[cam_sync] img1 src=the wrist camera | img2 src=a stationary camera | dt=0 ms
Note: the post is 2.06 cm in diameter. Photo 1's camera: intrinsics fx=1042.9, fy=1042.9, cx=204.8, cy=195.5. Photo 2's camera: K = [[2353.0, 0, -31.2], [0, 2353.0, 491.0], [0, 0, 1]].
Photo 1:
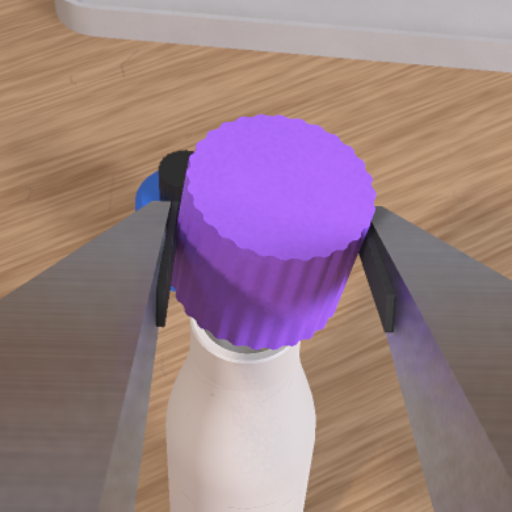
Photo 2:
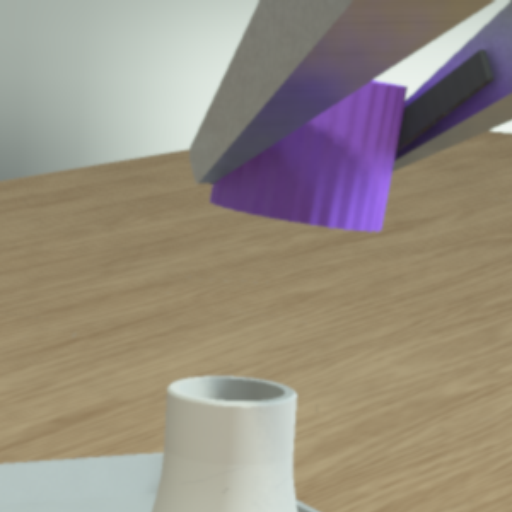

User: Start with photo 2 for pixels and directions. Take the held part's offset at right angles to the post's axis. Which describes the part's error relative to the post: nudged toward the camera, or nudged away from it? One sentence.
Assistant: It's nudged toward the camera.

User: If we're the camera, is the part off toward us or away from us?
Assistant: toward us

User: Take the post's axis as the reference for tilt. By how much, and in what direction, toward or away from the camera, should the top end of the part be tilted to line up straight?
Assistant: 4° toward the camera

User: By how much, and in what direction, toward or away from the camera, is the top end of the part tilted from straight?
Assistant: 4° away from the camera

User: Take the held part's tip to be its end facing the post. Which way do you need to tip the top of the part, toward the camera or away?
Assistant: toward

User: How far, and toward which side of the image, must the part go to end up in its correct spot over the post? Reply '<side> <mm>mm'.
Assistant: left 8.1mm

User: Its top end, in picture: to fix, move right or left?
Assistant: left
